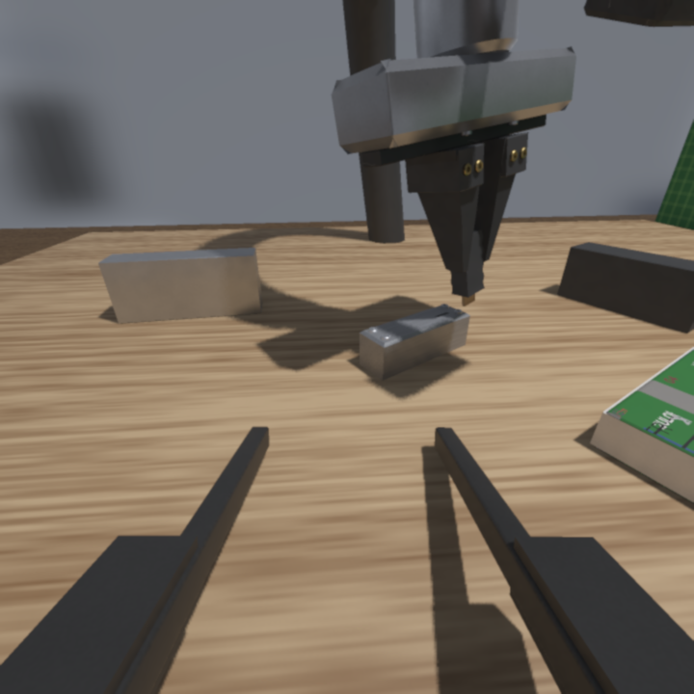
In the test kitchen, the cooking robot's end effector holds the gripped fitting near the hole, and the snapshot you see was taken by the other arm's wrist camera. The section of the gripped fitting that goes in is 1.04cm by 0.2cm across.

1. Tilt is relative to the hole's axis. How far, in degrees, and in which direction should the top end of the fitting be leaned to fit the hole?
11° to the right

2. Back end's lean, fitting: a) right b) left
b

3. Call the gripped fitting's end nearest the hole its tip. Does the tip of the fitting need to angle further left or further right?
Further left

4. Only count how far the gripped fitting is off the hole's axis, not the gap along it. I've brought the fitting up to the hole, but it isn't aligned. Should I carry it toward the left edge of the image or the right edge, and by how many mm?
The left edge, 14.3 mm
